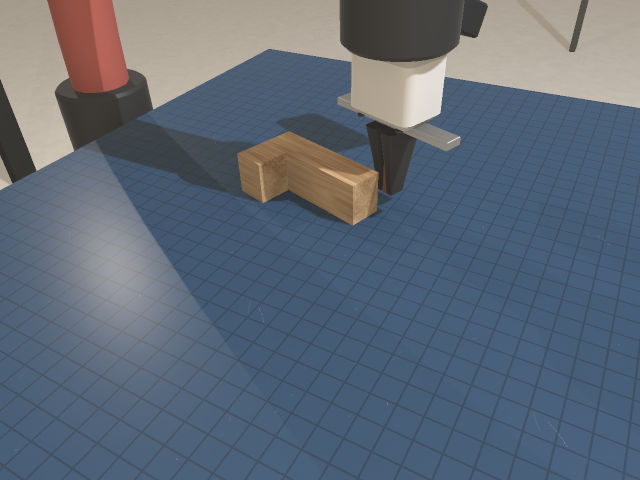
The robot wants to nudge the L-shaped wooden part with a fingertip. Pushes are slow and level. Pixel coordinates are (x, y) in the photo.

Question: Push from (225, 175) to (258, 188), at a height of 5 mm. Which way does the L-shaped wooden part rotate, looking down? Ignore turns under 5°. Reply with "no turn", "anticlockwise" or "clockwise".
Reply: anticlockwise
